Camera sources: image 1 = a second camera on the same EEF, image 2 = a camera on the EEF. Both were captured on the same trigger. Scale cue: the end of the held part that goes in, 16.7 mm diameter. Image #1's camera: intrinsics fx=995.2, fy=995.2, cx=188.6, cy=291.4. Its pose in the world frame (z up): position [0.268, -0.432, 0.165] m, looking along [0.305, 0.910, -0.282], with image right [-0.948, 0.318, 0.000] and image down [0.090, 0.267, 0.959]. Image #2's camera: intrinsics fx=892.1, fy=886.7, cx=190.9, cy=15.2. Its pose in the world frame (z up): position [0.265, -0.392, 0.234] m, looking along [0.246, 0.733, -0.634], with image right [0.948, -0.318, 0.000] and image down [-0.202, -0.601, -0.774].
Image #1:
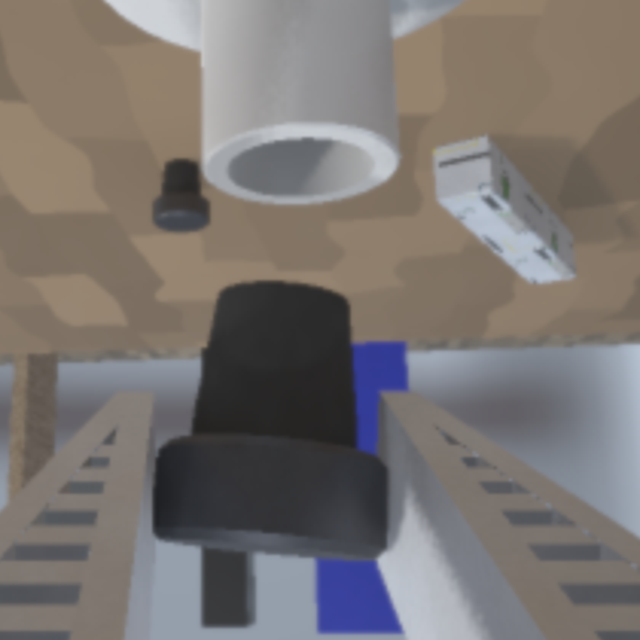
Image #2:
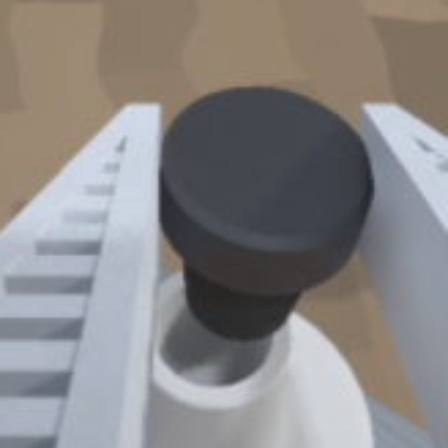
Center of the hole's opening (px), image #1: (300, 169)
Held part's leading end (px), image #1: (283, 300)
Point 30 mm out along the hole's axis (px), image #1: (309, 430)
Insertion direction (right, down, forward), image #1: [0.00, -0.96, 0.28]
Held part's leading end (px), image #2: (239, 291)
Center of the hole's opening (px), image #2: (213, 330)
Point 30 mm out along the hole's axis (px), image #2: (217, 194)
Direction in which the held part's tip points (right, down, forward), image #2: [-0.09, 0.77, 0.63]
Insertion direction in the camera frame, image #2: [0.00, 0.77, 0.63]
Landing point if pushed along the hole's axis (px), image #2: (235, 362)
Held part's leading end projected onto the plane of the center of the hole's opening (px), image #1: (279, 152)
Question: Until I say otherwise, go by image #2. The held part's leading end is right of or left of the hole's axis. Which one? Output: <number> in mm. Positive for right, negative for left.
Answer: 3.2
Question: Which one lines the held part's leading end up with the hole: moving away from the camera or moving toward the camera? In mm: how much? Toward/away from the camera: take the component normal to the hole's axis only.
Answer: Away, 4.6 mm
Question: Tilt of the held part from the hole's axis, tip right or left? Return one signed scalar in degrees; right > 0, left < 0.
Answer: -5
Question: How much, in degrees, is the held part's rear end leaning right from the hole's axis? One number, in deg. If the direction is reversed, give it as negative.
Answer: 5
